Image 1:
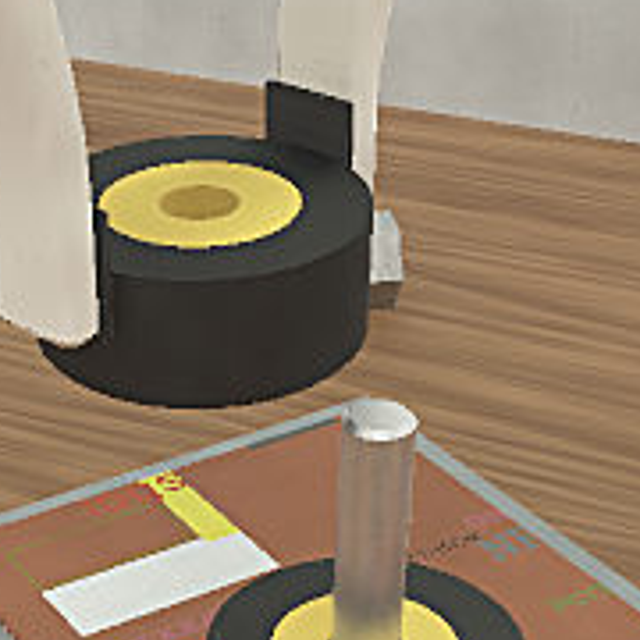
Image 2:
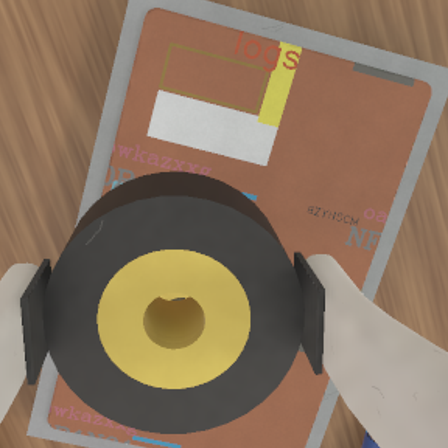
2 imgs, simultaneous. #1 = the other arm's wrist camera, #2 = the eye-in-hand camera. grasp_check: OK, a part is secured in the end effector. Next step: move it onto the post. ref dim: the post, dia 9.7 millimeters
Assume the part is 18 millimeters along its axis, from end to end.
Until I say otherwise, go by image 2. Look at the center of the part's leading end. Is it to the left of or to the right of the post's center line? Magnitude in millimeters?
Left, 1.1 mm
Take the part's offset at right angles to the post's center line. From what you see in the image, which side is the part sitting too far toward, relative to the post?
The left
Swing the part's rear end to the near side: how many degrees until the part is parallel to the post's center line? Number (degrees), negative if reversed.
0.2
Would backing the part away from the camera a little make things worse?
No
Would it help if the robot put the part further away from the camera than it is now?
Yes
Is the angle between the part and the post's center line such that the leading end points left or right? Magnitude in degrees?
Right, 0.8°
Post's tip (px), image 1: [379, 414]
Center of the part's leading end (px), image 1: [201, 328]
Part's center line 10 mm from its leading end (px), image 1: [200, 260]
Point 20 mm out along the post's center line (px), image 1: [388, 269]
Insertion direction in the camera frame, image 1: [0.03, 0.79, 0.61]
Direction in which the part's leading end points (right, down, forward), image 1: [0.04, 0.78, 0.62]
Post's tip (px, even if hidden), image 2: [184, 395]
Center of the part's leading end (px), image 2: [174, 277]
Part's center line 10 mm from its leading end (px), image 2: [174, 299]
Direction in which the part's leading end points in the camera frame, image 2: [-0.02, -0.22, 0.98]
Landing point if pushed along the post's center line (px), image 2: [174, 271]
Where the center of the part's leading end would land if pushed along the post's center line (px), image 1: [201, 347]
